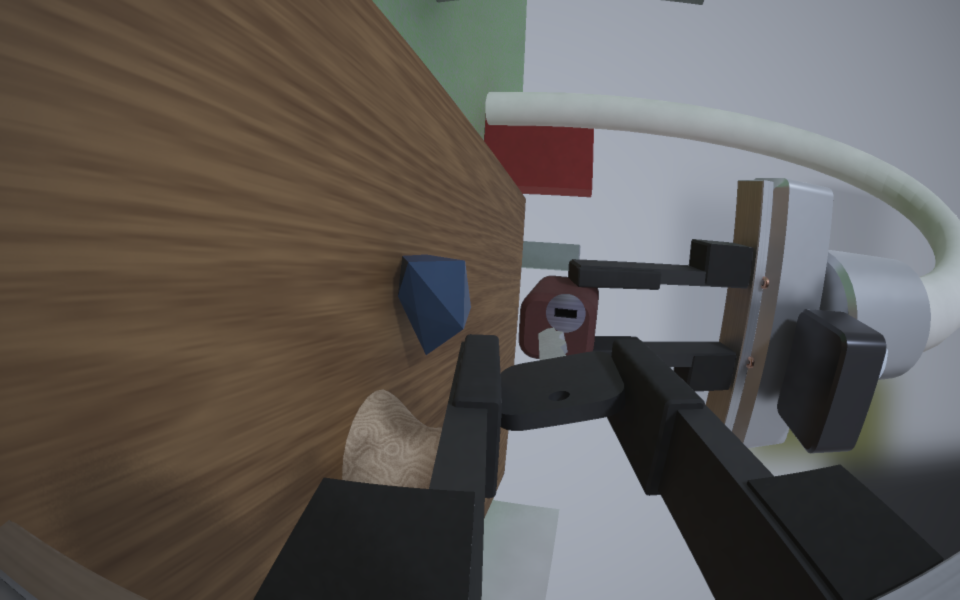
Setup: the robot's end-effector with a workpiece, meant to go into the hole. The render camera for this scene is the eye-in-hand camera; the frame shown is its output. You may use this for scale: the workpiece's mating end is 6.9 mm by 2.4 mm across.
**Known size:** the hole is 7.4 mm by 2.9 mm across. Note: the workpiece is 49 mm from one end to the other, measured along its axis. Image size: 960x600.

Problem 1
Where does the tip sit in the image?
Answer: (551, 332)
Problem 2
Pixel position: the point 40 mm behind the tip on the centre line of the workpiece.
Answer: (559, 395)
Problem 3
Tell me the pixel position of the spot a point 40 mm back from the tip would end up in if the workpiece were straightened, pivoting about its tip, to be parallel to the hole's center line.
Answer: (523, 391)
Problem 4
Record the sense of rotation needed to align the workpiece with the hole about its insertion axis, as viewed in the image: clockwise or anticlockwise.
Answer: clockwise
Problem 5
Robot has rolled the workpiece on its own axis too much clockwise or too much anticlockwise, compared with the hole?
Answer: anticlockwise
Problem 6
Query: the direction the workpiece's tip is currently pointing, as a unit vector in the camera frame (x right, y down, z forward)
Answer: [0.11, -0.24, 0.97]
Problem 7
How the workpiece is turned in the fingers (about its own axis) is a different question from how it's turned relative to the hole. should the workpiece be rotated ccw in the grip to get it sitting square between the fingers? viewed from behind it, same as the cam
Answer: no
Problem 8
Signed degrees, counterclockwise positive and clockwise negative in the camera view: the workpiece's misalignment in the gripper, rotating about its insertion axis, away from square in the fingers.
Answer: 14°
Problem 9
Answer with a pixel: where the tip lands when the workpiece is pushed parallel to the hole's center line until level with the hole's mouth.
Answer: (559, 313)
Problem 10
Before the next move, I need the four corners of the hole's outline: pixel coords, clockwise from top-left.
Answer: (554, 307), (577, 310), (576, 318), (554, 316)
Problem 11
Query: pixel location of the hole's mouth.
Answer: (565, 313)
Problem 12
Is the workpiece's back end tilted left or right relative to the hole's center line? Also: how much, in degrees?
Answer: right, 10 degrees
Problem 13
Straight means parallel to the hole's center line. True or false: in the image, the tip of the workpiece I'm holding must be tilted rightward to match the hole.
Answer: True
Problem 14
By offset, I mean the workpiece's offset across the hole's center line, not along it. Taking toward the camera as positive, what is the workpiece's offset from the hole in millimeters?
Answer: -1.0 mm
